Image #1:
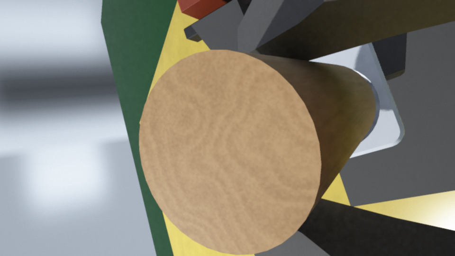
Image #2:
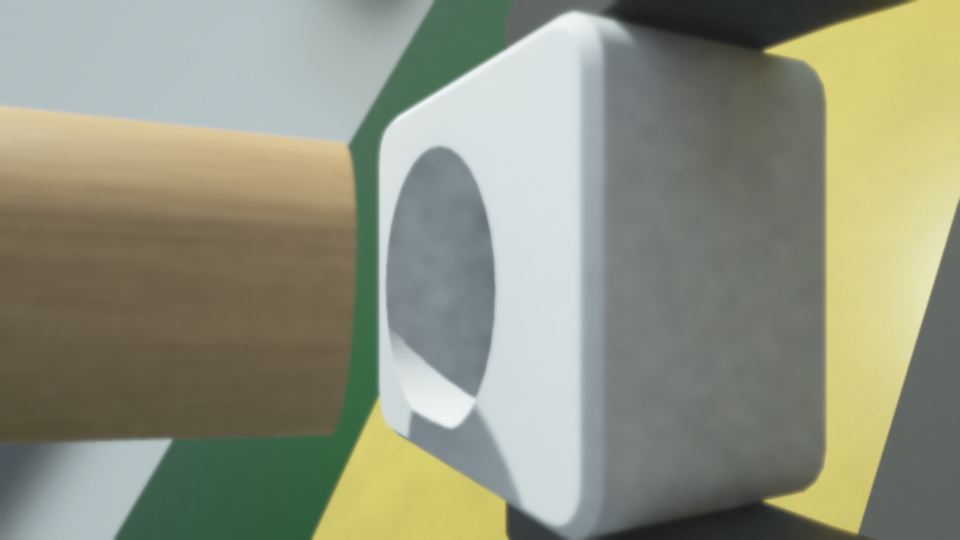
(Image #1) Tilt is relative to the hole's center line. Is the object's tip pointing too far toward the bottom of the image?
No
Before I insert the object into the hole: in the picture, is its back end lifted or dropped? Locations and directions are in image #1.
Dropped
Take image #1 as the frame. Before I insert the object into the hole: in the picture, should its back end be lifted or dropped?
Lifted
